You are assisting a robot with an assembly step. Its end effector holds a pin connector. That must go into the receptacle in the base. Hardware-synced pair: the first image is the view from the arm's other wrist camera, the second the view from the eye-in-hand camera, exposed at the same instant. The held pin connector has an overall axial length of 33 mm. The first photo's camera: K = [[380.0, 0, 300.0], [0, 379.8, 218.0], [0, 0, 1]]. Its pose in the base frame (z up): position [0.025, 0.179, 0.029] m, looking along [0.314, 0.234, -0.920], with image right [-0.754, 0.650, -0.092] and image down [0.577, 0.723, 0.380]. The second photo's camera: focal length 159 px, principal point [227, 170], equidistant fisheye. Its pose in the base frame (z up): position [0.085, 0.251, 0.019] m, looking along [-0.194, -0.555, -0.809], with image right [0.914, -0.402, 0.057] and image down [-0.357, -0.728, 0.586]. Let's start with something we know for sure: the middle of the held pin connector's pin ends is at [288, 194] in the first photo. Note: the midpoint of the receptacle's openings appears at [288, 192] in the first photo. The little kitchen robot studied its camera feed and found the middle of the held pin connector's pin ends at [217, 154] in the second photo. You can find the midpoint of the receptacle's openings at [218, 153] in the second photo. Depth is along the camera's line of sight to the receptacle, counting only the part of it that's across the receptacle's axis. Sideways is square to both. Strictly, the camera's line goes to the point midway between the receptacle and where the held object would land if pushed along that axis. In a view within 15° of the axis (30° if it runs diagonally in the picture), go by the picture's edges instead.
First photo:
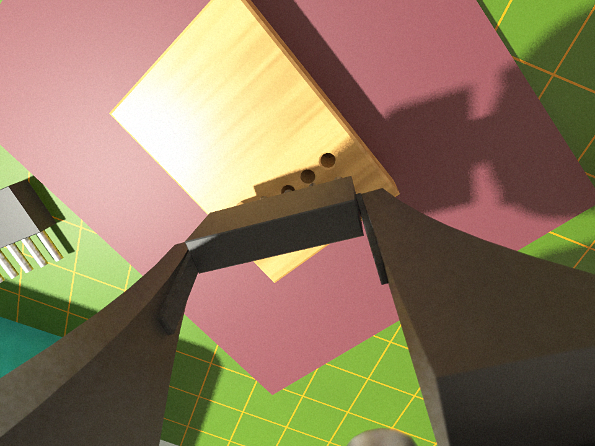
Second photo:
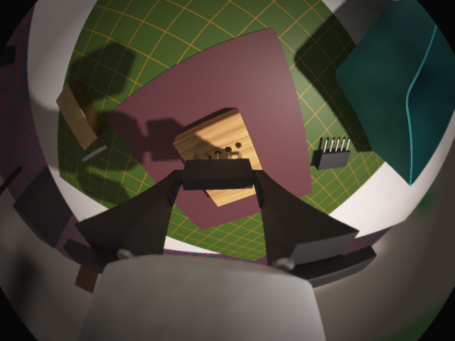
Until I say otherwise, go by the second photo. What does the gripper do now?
Turn the pin connector 24.0° counterclockwise, as seen from its back end. Then guide it straight in.
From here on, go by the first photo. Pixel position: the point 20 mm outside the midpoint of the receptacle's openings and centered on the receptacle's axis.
[279, 216]
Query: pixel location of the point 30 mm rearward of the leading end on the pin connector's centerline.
[273, 233]
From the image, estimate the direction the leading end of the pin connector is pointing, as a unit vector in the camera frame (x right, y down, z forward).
[0.09, -0.37, 0.92]
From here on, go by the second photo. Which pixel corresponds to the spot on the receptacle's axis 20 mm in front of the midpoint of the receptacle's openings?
[218, 169]
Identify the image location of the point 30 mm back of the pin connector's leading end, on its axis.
[217, 180]
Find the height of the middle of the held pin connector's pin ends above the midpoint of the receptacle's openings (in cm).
0.12 cm
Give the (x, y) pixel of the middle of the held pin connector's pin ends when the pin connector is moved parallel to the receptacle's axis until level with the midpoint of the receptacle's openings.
[217, 153]
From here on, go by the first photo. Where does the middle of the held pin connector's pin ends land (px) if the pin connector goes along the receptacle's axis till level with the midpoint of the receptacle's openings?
[289, 193]
